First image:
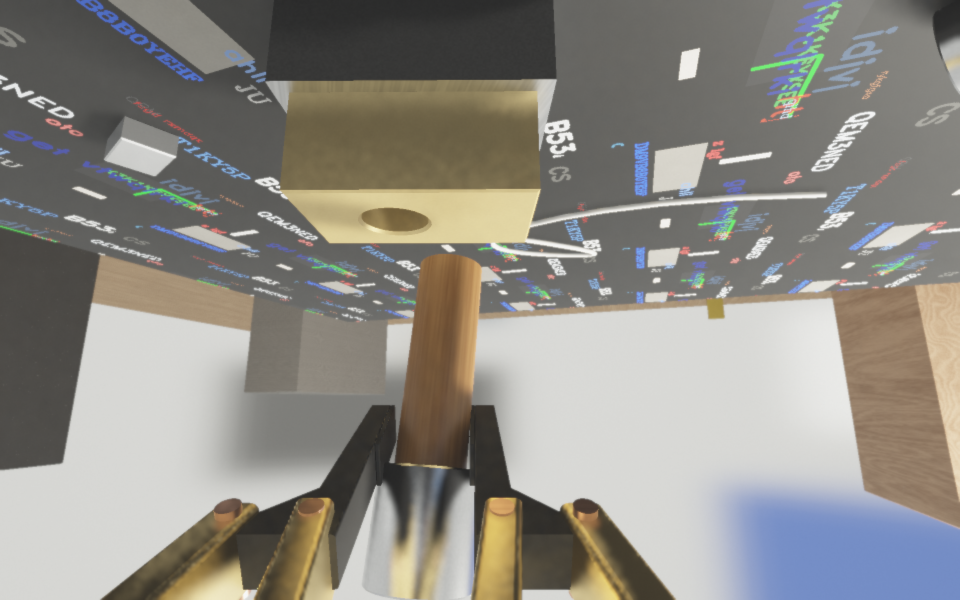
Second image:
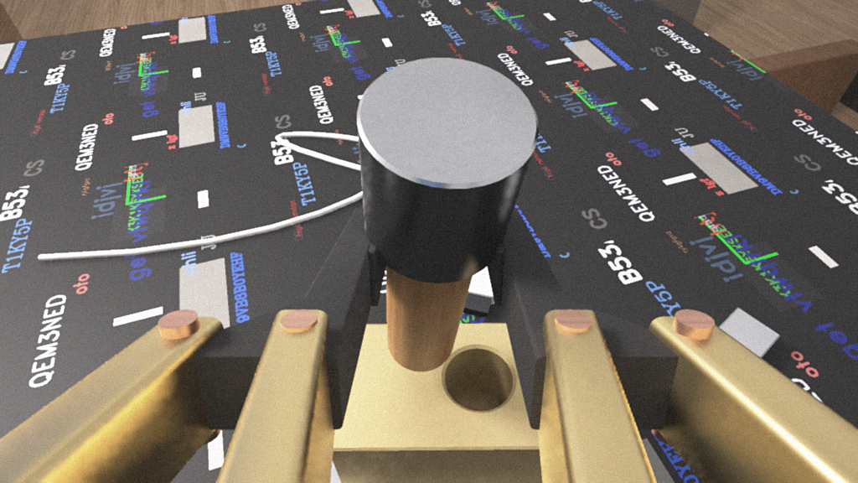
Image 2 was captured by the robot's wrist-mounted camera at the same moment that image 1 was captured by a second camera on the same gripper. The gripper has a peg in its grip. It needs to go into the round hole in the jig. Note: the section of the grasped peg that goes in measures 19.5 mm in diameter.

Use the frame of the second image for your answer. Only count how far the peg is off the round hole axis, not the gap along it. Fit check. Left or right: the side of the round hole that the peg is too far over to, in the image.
Left
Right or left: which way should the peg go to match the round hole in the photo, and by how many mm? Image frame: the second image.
Right, 17.7 mm
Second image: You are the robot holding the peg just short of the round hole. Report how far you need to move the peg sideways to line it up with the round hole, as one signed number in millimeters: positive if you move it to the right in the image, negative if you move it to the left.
+17.7 mm
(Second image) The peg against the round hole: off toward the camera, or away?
away
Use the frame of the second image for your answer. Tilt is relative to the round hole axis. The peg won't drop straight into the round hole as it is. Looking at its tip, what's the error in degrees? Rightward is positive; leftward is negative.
-5°
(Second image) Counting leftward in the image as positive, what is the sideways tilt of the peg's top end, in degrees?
-5°
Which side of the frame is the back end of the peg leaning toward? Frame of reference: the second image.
Right
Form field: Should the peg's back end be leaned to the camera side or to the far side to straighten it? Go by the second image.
The back end should be leaned 10° to the far side.
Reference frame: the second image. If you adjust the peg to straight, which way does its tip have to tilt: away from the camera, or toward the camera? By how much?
Toward the camera, 10 degrees
